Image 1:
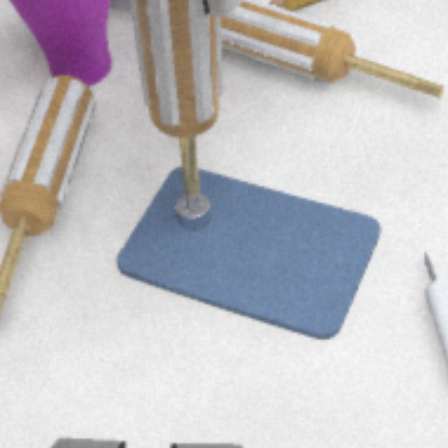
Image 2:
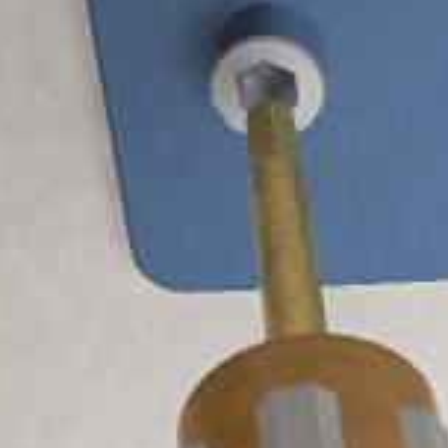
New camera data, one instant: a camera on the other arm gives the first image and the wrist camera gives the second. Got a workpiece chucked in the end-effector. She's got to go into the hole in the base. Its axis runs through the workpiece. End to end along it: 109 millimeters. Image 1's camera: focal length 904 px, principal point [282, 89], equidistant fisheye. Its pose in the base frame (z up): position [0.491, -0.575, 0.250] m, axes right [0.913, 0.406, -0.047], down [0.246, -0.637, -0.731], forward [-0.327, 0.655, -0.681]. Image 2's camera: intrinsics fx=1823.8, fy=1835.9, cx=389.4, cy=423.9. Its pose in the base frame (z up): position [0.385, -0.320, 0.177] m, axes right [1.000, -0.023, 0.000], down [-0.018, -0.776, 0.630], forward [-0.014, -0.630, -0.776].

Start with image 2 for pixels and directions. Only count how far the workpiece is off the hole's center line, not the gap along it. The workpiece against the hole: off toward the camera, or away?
toward the camera

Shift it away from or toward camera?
Away

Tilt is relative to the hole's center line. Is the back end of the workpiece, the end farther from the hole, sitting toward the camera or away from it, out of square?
Away from it

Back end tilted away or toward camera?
away

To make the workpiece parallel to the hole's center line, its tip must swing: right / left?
right

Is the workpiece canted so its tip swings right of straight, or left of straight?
Left

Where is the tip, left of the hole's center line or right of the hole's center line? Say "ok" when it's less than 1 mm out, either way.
ok
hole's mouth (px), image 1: [192, 203]
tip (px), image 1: [192, 190]
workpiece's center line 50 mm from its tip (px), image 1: [183, 97]
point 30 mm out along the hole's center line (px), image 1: [181, 144]
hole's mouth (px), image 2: [267, 90]
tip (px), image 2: [269, 119]
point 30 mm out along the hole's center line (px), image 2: [250, 257]
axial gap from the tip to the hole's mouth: 6.7 mm
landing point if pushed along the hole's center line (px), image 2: [272, 85]
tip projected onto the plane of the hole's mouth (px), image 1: [194, 203]
